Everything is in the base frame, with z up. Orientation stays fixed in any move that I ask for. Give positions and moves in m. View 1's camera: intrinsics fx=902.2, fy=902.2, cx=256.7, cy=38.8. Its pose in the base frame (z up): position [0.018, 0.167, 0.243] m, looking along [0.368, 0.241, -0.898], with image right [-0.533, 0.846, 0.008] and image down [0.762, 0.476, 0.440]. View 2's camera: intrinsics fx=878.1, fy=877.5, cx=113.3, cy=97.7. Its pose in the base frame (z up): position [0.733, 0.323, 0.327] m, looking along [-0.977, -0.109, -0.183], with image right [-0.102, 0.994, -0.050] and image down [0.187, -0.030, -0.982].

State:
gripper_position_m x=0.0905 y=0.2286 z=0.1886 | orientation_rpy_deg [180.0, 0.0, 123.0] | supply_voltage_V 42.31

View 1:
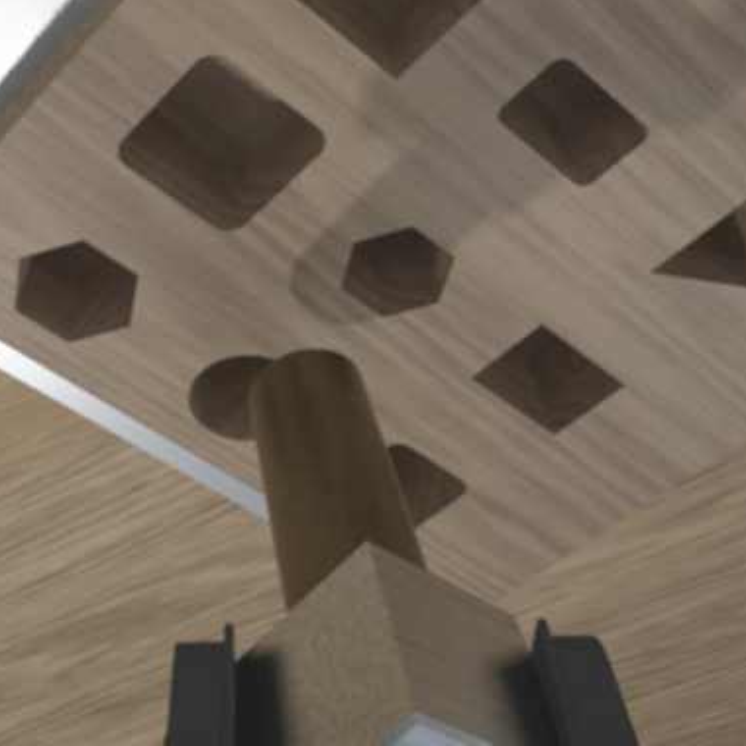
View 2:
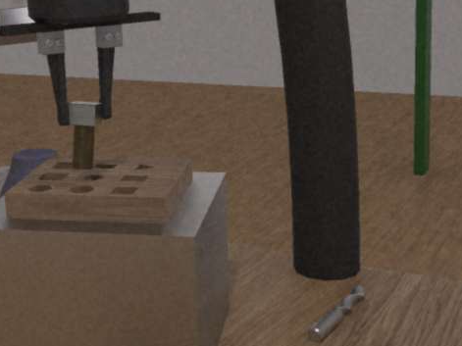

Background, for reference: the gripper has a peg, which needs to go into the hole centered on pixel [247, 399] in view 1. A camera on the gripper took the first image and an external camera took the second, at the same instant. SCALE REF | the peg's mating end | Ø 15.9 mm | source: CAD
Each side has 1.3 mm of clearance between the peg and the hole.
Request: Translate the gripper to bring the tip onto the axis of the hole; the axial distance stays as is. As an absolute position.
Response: x=0.1067 y=0.2294 z=0.1886
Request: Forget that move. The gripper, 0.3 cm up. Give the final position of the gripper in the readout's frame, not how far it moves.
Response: x=0.0905 y=0.2286 z=0.1916
